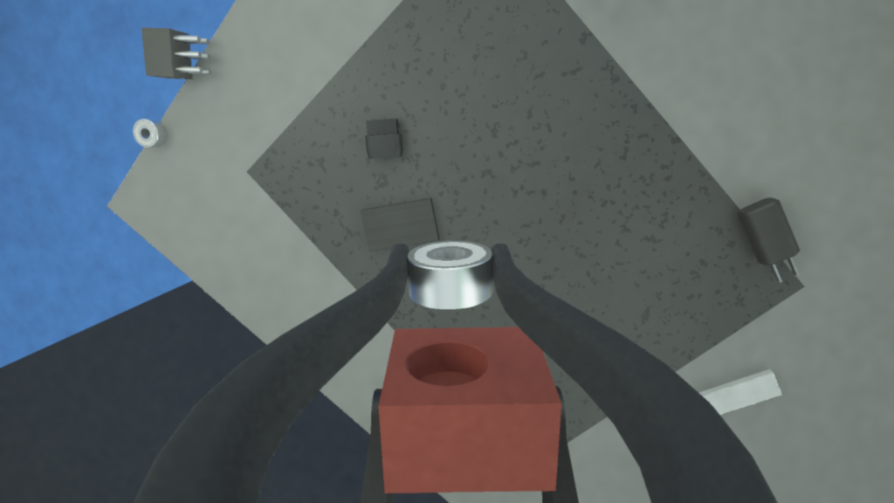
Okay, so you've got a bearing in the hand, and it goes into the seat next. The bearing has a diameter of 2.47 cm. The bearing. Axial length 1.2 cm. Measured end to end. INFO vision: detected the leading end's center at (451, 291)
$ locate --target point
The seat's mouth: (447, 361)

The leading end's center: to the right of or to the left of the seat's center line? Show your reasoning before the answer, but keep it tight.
Leading end at (451, 291), seat at (447, 361)
Gap along the axis ≈ 24.4 mm
Pushed straight in, it lands at (452, 363)
Its miss has a component of 4.7 px right
Scale that way ≈ 3.21 px/mm
Offset = 4.7 / 3.21 = 1.5 mm
Answer: Right
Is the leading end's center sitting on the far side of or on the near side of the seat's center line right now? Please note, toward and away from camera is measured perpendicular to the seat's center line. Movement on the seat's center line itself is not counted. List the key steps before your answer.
Leading end at (451, 291), seat at (447, 361)
Gap along the axis ≈ 24.4 mm
Pushed straight in, it lands at (452, 363)
Its miss has a component of 2.1 px to the near side
Scale that way ≈ 1.72 px/mm
Offset = 2.1 / 1.72 = 1.2 mm
Answer: Near side
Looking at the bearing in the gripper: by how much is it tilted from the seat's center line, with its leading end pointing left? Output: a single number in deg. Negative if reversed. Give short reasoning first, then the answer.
Leading end at (451, 291)
10 mm back along its center line: (449, 259)
If it were straight, that would be at (450, 259)
The difference has a component of 0.9 px left
At about 3.47 px/mm, that's 0.9 / 3.47 = 0.3 mm
Its back end leans asin(0.3 / 10) = 2° that way, so its leading end points right
Answer: -2
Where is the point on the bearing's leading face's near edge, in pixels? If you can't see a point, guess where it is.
(451, 309)
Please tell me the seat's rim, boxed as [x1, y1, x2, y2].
[407, 341, 488, 384]
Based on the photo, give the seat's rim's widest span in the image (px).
81 px
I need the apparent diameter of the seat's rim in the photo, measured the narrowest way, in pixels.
43 px
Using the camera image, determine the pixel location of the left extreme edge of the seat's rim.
(407, 362)
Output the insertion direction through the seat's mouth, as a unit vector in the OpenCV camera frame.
[0.02, 0.95, 0.32]
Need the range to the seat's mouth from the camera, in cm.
15.8 cm
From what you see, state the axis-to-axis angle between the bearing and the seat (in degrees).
1°
